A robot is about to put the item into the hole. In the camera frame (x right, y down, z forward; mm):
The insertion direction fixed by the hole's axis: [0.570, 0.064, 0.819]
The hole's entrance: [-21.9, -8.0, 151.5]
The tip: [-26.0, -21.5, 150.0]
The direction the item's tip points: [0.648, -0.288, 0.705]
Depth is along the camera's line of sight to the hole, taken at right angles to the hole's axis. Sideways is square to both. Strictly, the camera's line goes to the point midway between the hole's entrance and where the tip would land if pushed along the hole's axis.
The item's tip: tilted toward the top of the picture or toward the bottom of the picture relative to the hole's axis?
Up
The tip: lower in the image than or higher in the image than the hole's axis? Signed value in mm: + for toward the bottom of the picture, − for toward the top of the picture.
-12.4
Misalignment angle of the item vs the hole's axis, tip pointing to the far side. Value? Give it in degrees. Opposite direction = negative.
-3
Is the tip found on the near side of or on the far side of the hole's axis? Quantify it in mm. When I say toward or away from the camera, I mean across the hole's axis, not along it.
5.2 mm to the far side
